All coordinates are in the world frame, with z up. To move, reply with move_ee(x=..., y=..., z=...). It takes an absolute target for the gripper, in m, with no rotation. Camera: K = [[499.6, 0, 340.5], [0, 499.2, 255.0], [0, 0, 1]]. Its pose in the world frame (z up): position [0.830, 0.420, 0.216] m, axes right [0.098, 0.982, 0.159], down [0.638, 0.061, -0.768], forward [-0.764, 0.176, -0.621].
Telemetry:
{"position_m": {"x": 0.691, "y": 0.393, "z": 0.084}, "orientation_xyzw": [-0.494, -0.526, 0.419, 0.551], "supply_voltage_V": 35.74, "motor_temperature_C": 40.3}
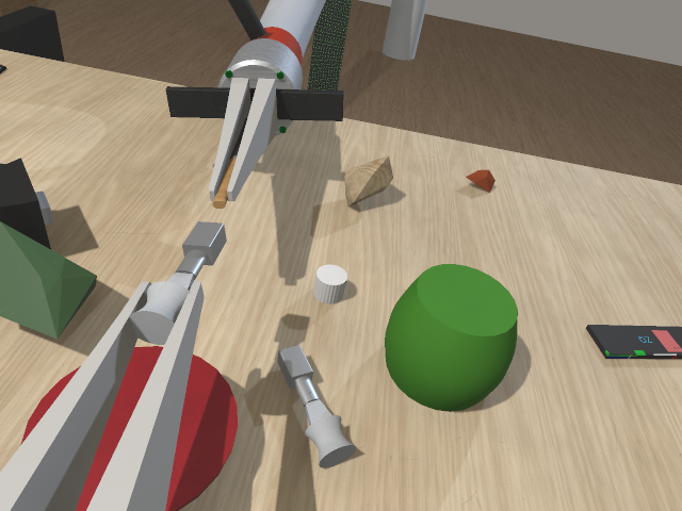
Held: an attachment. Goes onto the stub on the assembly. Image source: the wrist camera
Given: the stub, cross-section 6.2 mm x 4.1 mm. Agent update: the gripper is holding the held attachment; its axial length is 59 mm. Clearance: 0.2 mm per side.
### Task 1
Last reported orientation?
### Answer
[-0.494, -0.526, 0.419, 0.551]
